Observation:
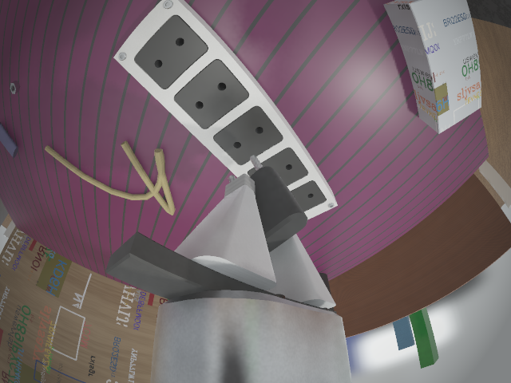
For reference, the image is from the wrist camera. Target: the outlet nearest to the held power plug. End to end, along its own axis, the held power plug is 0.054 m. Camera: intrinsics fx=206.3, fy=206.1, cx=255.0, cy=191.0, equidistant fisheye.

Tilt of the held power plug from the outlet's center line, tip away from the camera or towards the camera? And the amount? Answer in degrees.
3° towards
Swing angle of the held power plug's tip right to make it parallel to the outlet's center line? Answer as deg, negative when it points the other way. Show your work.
Tip at (241, 167)
50 mm back along its center line: (275, 232)
If it were straight, that would be at (238, 233)
The difference has a component of 37.9 px right
At about 2.14 px/mm, that's 37.9 / 2.14 = 17.7 mm
Its tail end leans asin(17.7 / 50) = 21° that way, so its tip points left
=> 21
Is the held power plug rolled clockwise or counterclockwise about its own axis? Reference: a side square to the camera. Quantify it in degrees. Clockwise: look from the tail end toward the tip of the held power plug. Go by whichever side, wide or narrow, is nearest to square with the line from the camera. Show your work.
Across its tip, its midline runs from (228, 179) to (255, 155)
Square to the camera, that would run from (225, 176) to (258, 159)
So it's rolled about 20° counterclockwise
=> 20° counterclockwise
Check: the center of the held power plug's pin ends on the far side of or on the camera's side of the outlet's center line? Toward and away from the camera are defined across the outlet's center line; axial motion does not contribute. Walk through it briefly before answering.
Tip at (241, 167), outlet at (248, 137)
Gap along the axis ≈ 21.2 mm
Pushed straight in, it lands at (242, 149)
Its miss has a component of 12.1 px away from the camera
Scale that way ≈ 1.24 px/mm
Offset = 12.1 / 1.24 = 9.8 mm
=> Far side
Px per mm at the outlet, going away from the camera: 1.3
